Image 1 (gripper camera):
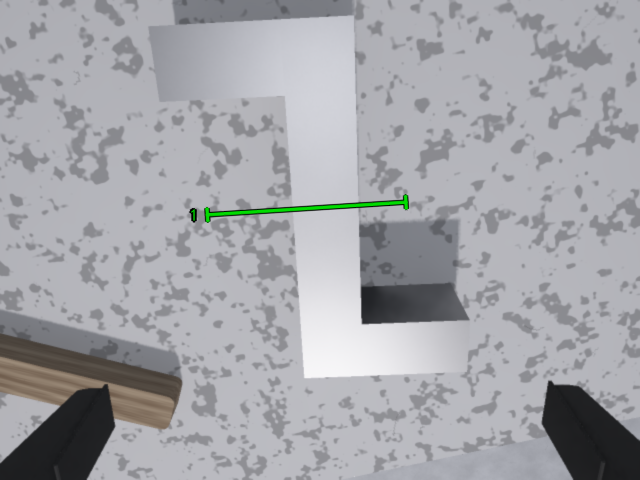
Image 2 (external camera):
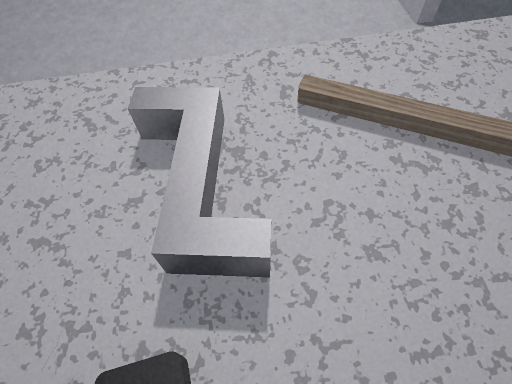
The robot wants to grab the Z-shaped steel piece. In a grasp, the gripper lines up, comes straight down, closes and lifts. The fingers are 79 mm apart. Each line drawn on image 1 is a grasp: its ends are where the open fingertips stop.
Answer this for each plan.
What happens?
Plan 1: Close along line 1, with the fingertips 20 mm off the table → It's held firmly, and lifts cleanly.
